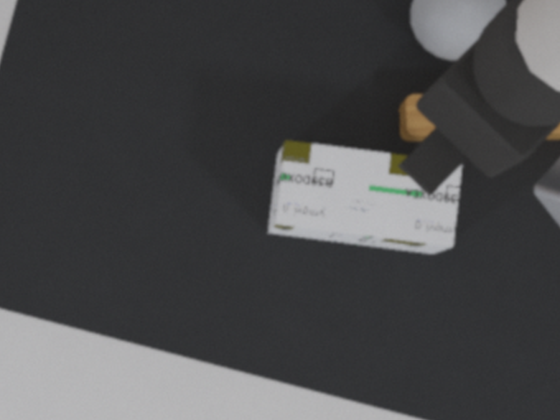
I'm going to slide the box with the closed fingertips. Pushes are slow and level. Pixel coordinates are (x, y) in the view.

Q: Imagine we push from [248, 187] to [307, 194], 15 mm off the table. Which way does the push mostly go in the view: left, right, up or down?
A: right

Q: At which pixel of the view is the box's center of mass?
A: [361, 198]

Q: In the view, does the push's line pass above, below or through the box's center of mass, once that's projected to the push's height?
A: Through it

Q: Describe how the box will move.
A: It slides along with almost no turn.
